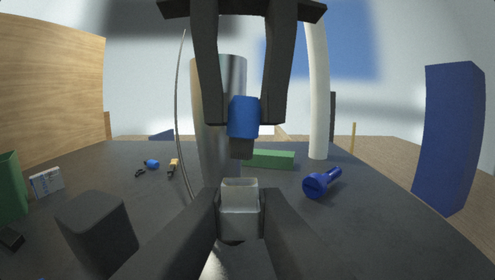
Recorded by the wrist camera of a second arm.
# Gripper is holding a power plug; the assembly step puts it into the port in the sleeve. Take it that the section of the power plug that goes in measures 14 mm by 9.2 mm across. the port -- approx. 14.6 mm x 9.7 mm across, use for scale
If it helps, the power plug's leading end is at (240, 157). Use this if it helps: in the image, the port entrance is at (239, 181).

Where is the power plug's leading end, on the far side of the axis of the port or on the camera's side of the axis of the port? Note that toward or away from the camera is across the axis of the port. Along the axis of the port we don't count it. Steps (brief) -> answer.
Tip at (240, 157), port at (239, 181)
Gap along the axis ≈ 8.8 mm
Pushed straight in, it lands at (240, 172)
Its miss has a component of 9.7 px away from the camera
Scale that way ≈ 0.61 px/mm
Offset = 9.7 / 0.61 = 15.9 mm
Final answer: Far side
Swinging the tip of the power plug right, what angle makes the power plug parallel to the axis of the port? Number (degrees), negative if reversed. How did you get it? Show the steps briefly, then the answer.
Tip at (240, 157)
30 mm back along its center line: (245, 103)
If it were straight, that would be at (239, 103)
The difference has a component of 5.4 px right
At about 1.84 px/mm, that's 5.4 / 1.84 = 2.9 mm
Its rear end leans asin(2.9 / 30) = 6° that way, so its tip points left
Final answer: 6
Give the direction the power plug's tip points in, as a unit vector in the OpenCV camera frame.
[-0.10, 0.98, 0.20]
